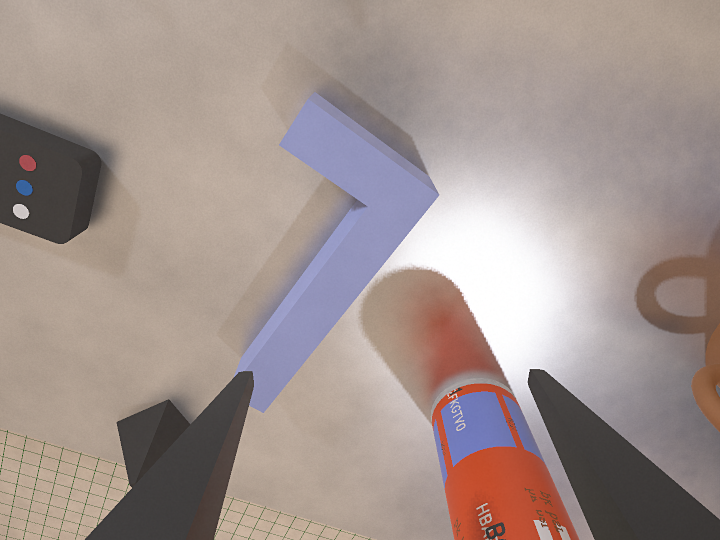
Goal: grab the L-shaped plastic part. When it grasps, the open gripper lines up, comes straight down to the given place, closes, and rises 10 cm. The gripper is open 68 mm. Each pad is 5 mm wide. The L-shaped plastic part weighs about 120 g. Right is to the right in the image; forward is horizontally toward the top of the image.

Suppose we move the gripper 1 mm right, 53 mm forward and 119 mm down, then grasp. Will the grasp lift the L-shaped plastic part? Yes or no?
No
